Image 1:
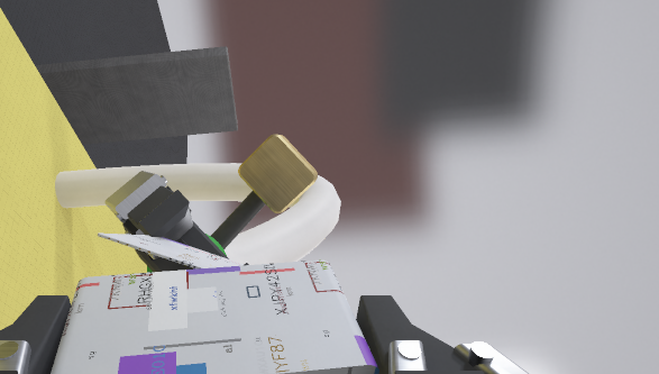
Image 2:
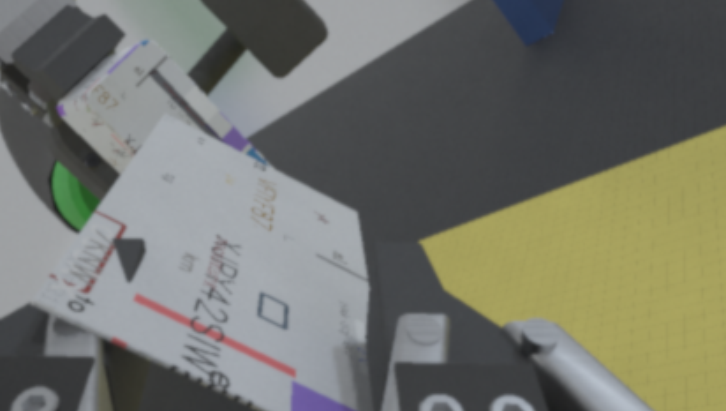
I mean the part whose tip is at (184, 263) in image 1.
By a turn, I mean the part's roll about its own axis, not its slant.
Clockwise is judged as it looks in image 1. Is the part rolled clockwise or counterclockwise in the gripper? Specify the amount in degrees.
counterclockwise, 28°
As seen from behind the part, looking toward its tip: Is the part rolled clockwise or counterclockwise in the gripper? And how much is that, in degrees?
clockwise, 28°
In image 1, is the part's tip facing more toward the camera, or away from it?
toward
